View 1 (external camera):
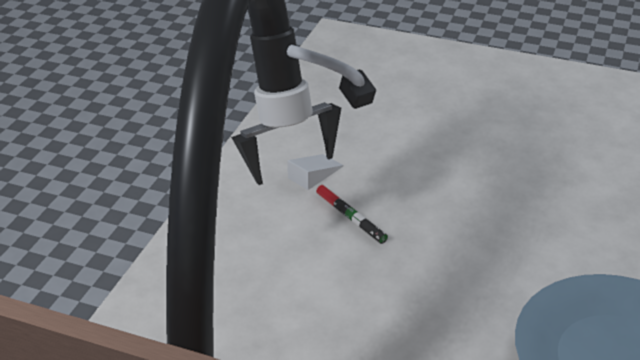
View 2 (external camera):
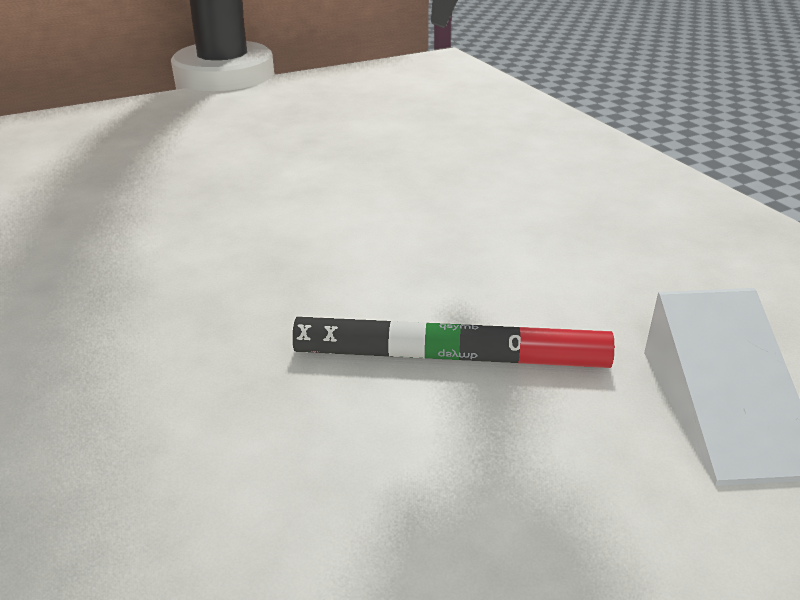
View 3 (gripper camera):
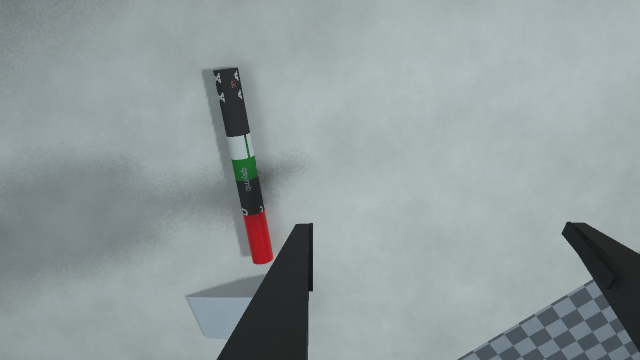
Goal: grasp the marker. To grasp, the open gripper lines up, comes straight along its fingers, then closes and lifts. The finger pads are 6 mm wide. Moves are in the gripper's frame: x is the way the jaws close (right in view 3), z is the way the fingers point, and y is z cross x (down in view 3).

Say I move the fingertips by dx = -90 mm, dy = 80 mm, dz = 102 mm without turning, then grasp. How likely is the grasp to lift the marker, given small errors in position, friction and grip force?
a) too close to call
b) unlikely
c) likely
a
